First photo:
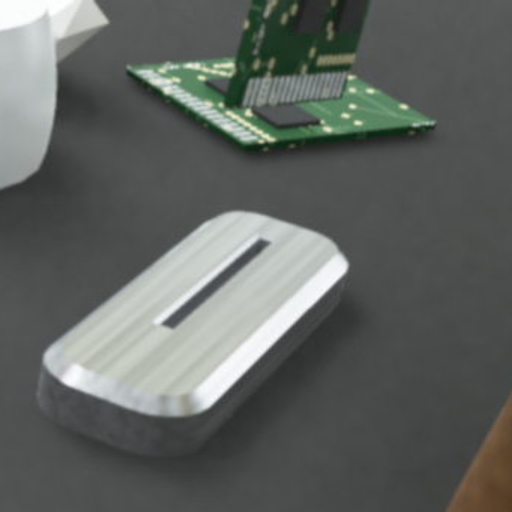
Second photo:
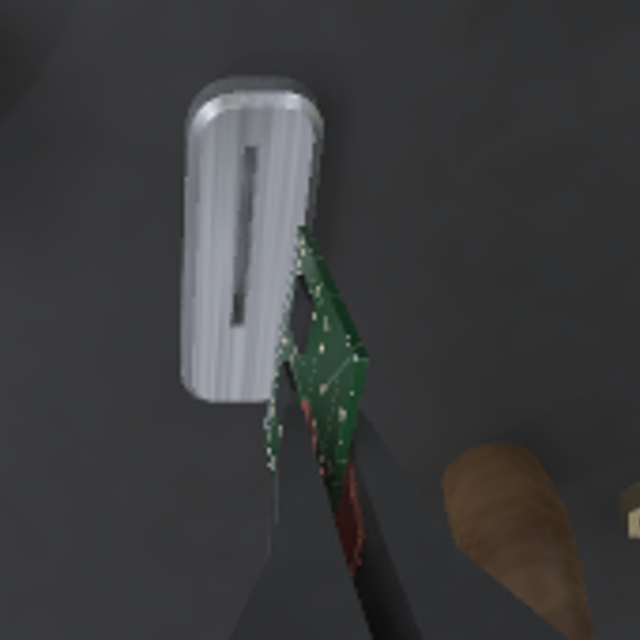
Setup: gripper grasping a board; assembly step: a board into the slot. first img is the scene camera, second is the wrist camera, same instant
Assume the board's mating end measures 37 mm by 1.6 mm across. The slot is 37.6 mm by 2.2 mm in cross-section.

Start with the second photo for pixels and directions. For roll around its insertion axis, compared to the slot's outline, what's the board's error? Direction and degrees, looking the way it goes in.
Clockwise 5.5°
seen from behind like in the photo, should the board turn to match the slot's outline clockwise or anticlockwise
anticlockwise
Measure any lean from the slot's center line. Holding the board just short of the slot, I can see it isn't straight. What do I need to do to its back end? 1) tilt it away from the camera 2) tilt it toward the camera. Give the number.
1
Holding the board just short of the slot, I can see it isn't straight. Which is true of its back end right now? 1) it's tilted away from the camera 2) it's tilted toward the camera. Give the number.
2
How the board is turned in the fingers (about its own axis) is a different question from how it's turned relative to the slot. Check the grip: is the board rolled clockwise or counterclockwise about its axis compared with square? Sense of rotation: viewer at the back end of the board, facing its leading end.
Clockwise
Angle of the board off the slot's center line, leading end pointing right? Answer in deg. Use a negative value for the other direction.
-2.6
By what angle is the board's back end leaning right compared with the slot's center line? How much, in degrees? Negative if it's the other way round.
2.6
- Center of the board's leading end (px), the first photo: (285, 102)
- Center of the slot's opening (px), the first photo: (218, 278)
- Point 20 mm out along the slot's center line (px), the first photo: (247, 147)
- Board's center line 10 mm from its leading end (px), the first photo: (306, 29)
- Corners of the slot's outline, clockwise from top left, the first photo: (157, 322), (260, 234), (273, 239), (172, 327)
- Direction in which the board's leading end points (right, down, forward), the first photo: [-0.22, 0.92, 0.31]
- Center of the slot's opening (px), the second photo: (244, 242)
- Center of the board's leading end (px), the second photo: (284, 335)
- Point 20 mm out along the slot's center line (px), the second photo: (255, 307)
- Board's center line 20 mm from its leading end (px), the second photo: (303, 396)
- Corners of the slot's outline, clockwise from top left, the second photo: (244, 147), (257, 147), (243, 326), (232, 326)
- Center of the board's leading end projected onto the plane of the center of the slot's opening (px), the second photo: (265, 241)
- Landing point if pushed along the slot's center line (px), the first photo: (243, 286)
